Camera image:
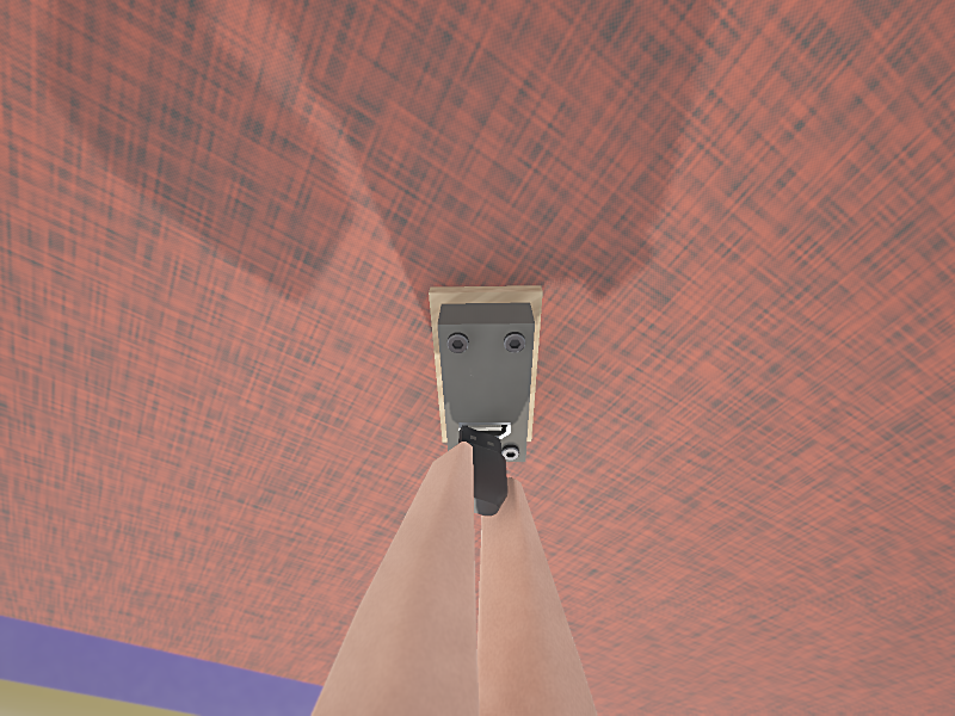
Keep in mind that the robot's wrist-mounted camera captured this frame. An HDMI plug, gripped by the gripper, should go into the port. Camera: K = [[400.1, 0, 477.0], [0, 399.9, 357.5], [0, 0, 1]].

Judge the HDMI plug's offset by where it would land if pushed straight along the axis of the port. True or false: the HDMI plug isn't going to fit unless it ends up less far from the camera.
True

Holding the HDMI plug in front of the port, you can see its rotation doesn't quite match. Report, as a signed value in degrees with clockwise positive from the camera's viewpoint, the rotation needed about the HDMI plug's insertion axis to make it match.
-26.6 degrees

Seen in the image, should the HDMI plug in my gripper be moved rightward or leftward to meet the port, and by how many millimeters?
Rightward, 1.9 mm

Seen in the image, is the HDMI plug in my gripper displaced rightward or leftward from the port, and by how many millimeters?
Leftward, 1.9 mm

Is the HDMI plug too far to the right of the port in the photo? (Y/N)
N
